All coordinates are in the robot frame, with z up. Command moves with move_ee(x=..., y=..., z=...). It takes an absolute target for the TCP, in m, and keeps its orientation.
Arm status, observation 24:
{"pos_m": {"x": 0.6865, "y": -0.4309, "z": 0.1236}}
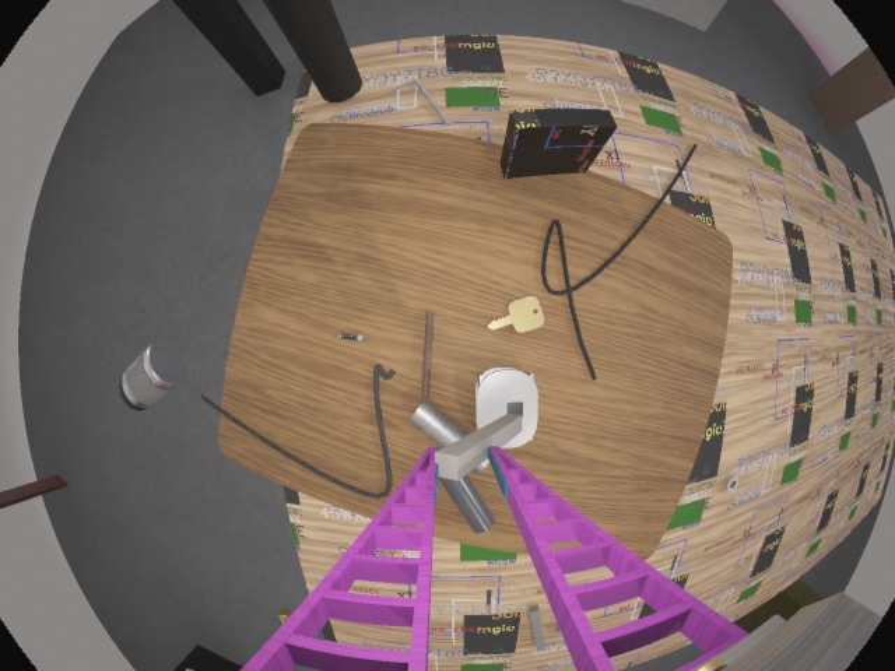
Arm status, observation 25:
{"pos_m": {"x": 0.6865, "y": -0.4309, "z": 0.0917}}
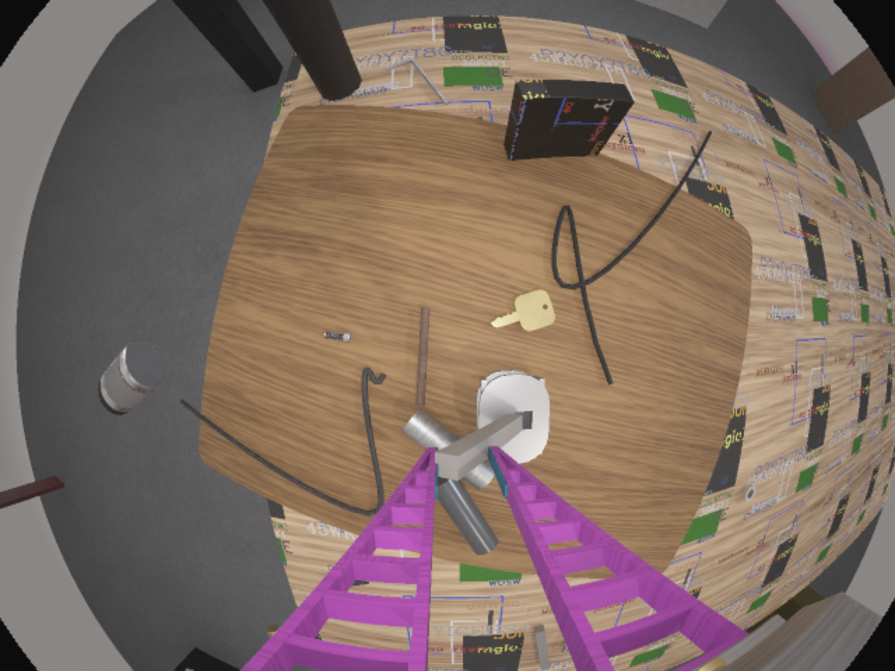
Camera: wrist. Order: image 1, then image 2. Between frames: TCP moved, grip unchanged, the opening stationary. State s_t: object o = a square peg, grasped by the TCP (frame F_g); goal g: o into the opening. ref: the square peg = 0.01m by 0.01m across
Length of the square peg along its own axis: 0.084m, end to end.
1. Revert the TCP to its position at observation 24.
move_ee(x=0.6865, y=-0.4309, z=0.1236)
